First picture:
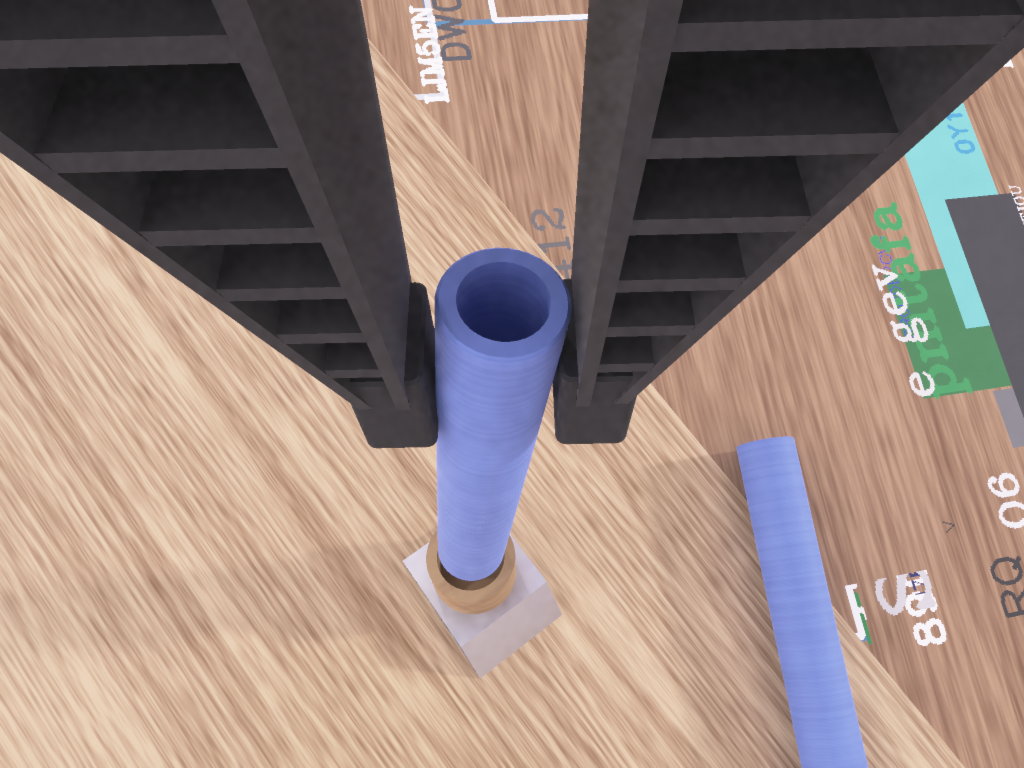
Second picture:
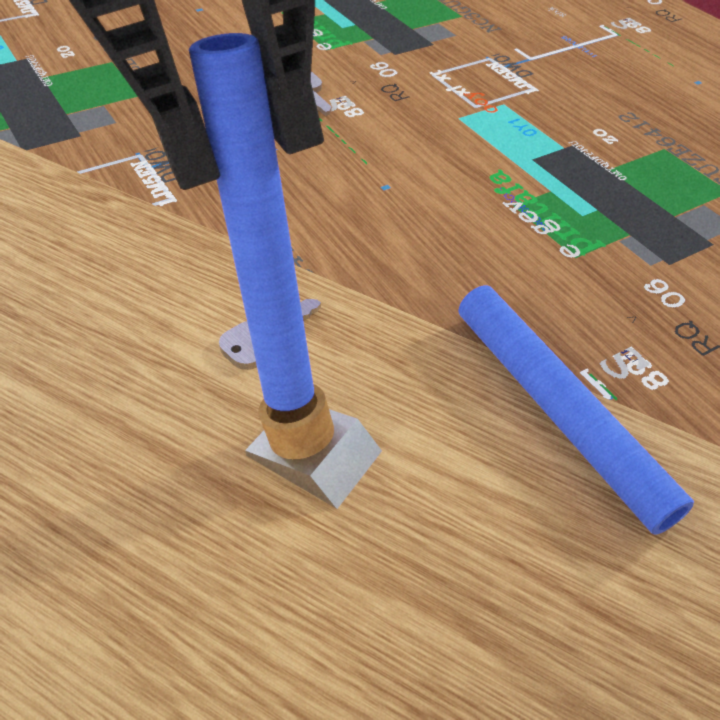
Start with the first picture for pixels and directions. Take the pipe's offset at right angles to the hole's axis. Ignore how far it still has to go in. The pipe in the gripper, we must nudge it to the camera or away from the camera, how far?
To the camera, 1.0 mm.
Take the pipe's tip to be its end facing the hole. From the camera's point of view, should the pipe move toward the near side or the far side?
Toward the near side.
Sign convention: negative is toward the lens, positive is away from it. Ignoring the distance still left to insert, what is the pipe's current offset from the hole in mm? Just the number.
1.0
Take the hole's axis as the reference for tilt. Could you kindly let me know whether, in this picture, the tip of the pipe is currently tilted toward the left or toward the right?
The tip is tilted toward the left.
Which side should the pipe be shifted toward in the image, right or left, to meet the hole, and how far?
Left, 0.6 mm
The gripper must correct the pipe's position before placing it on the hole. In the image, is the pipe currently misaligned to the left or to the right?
To the right
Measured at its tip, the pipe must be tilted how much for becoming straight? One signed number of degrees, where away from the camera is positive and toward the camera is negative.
-3°
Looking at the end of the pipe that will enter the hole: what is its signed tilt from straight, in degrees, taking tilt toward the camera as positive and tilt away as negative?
-3°
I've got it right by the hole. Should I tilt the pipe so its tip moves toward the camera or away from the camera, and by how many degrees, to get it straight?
Tip toward the camera, 3°
